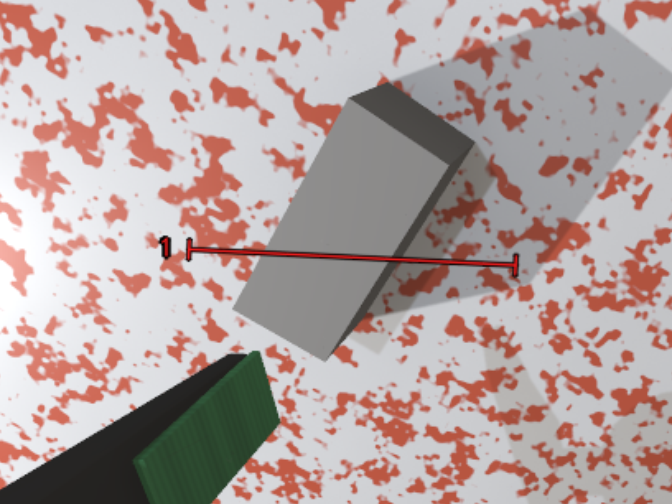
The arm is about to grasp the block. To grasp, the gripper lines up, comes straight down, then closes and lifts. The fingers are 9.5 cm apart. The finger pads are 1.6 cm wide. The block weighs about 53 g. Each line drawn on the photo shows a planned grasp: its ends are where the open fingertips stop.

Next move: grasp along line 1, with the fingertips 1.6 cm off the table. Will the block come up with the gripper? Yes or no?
Yes
